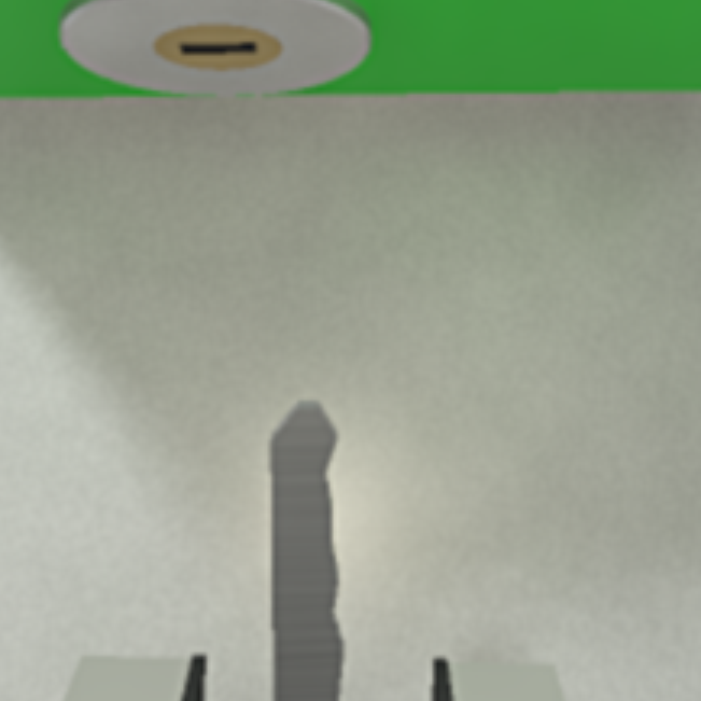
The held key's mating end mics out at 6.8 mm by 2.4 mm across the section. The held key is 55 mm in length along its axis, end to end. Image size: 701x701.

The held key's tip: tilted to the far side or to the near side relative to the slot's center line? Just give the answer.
Near side
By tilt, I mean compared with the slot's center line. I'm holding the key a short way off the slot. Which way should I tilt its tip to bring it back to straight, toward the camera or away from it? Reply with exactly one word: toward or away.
away
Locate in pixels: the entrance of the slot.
[218, 48]
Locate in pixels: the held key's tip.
[307, 404]
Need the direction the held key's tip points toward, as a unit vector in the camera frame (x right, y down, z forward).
[0.00, -1.00, -0.05]
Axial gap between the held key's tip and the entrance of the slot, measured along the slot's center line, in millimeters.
35 mm
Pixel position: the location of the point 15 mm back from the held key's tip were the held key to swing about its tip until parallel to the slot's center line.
[308, 577]
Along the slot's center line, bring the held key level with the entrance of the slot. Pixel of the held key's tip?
[304, 51]
